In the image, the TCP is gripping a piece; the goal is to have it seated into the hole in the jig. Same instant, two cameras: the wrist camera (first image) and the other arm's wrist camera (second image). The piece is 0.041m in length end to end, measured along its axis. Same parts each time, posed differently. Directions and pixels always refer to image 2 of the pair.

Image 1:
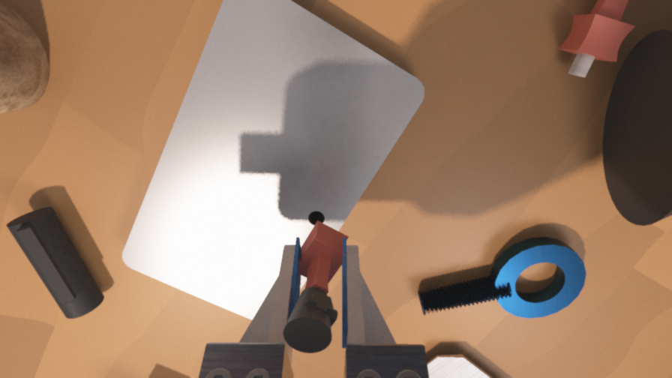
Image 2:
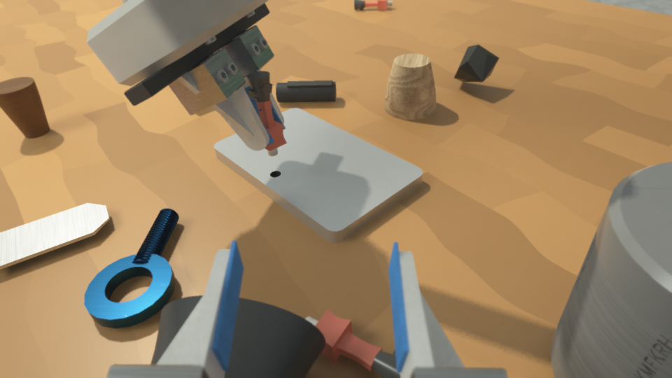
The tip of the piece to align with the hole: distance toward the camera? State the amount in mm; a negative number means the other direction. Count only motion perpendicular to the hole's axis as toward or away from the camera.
-5
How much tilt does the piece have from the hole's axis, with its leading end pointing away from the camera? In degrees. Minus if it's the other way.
-4

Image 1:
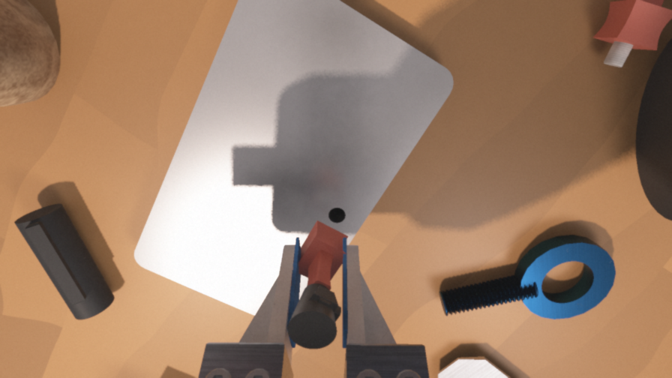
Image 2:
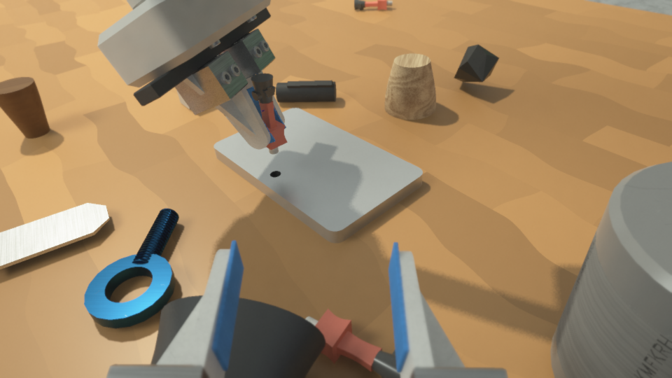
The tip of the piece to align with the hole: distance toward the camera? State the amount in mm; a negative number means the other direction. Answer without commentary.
4
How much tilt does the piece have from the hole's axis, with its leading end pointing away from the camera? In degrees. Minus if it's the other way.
-1

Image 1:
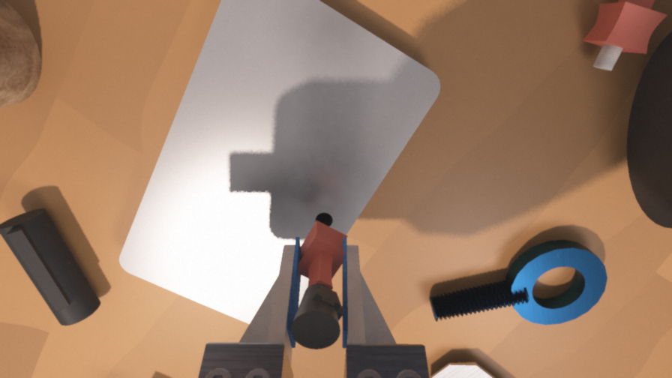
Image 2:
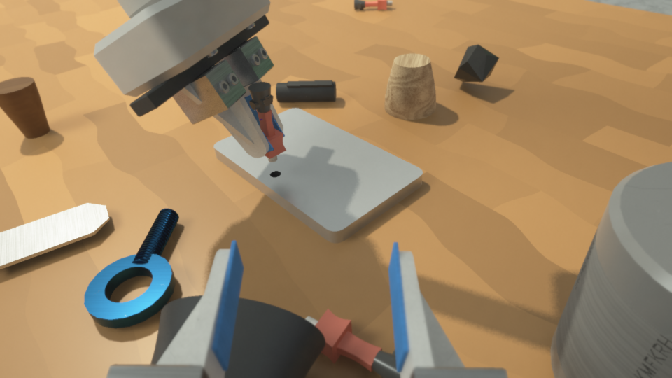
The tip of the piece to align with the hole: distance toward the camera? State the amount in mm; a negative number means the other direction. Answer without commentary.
0
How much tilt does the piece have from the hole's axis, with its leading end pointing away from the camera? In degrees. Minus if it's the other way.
0

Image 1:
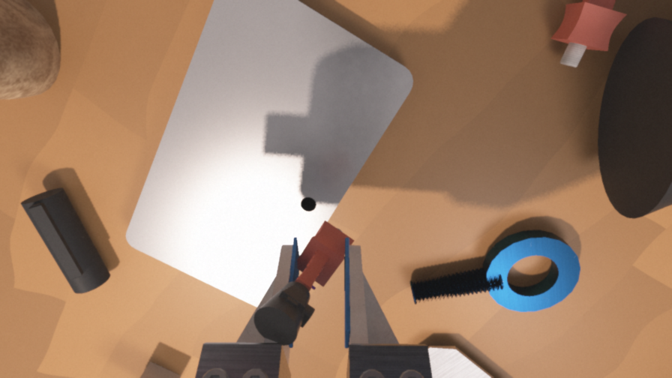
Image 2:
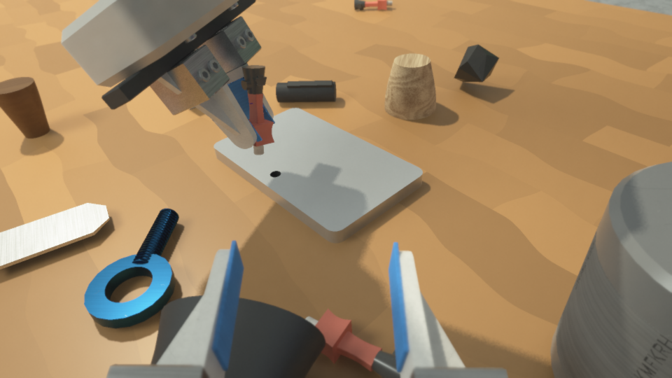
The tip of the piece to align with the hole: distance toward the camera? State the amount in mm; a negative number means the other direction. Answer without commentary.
-10
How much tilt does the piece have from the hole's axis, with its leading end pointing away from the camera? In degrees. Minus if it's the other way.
-13
